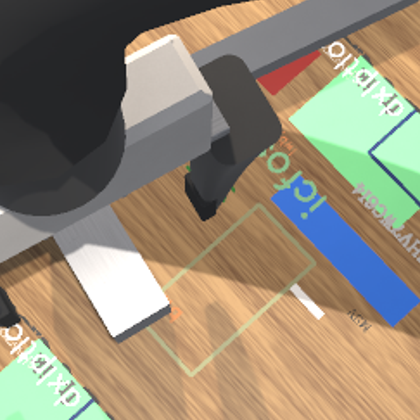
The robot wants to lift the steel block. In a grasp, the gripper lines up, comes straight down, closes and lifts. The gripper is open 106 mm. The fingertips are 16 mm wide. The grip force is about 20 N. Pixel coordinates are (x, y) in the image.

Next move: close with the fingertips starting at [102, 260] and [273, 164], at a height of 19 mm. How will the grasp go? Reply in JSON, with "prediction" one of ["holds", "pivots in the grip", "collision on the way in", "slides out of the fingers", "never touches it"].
{"prediction": "collision on the way in"}
